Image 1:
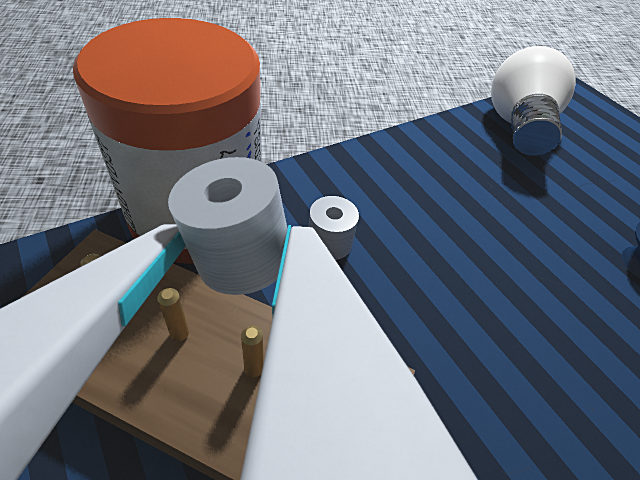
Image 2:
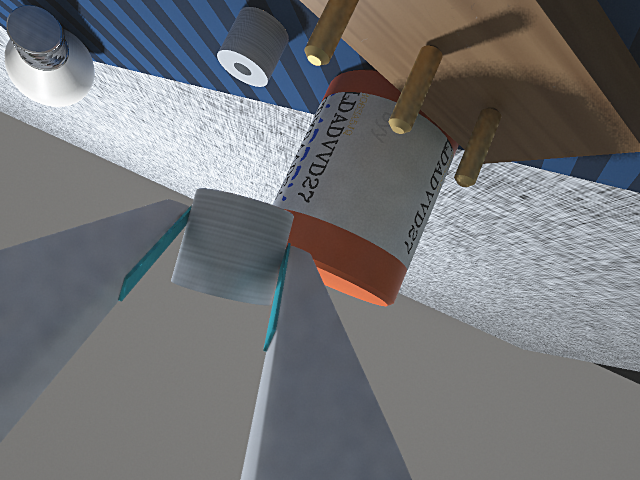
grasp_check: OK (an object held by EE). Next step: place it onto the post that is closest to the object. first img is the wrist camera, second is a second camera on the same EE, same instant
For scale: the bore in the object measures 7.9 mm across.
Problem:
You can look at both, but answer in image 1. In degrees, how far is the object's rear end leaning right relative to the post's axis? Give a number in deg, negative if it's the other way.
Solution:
-9.7
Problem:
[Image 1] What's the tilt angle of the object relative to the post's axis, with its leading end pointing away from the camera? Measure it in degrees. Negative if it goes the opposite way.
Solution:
-5.6
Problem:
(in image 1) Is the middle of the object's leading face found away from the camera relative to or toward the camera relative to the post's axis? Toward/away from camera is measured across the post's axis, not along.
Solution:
toward
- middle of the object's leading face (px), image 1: [245, 257]
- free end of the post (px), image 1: [251, 332]
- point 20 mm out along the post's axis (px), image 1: [249, 297]
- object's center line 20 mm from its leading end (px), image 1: [224, 193]
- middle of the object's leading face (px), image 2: [246, 202]
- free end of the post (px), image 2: [314, 60]
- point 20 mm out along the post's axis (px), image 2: [280, 130]
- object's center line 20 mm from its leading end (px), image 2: [223, 288]
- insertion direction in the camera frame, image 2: [0.40, -0.90, 0.16]
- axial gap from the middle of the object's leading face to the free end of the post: 39.4 mm
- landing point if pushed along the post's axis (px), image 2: [316, 59]
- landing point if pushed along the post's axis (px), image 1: [250, 336]
